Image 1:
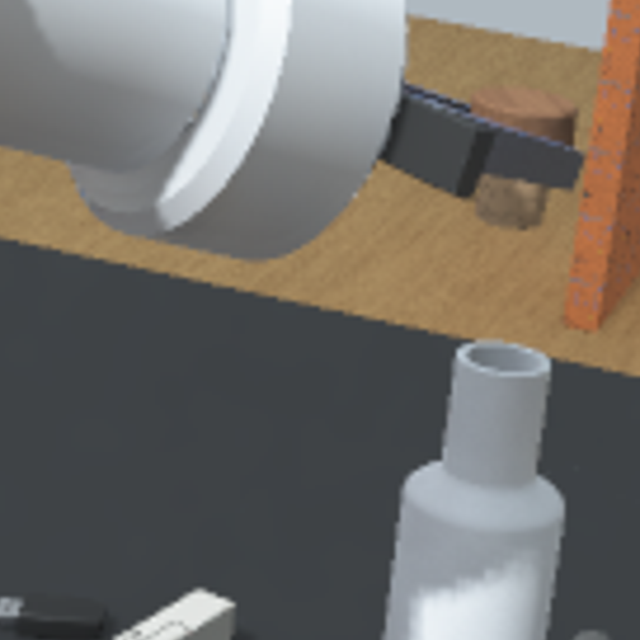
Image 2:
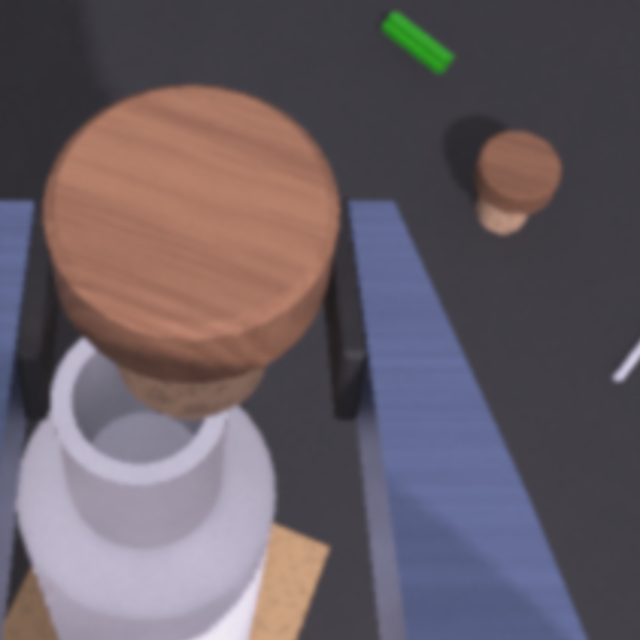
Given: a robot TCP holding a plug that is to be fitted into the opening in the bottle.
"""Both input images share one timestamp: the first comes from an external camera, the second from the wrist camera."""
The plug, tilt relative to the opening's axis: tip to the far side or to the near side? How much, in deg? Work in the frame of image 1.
near side, 1 degree

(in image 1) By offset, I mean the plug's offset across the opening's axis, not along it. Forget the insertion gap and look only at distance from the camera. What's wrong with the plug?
Too close to the camera.

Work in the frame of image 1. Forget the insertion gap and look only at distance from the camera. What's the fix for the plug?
Move it away from the camera.

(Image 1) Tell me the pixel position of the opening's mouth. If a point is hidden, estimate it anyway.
(503, 358)

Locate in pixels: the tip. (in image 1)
(508, 219)

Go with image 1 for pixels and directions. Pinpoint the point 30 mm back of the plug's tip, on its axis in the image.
(525, 99)

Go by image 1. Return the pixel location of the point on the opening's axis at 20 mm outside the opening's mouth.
(514, 284)

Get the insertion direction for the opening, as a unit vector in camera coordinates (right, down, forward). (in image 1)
[-0.13, 0.95, 0.30]

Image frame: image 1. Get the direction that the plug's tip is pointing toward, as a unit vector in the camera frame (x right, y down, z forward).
[-0.13, 0.95, 0.29]

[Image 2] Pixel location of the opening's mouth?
(140, 398)

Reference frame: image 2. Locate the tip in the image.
(191, 346)

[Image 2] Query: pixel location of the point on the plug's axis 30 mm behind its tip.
(191, 200)

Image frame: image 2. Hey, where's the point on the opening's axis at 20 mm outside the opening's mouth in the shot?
(136, 336)

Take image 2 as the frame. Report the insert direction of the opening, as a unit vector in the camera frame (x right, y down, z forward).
[-0.01, 0.50, 0.86]

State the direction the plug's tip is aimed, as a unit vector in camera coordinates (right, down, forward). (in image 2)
[0.00, 0.51, 0.86]

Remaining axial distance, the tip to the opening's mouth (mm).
40.4 mm

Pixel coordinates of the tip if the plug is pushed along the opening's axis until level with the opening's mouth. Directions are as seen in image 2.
(188, 472)

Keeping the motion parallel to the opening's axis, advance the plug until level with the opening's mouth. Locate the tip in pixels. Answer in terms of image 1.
(487, 373)
